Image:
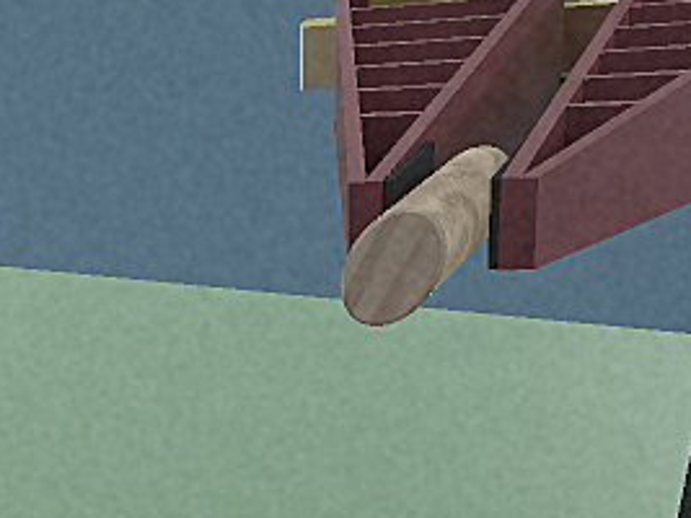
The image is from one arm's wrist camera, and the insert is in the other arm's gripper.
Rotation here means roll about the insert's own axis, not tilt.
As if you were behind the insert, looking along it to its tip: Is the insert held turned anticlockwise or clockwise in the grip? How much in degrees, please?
anticlockwise, 27°
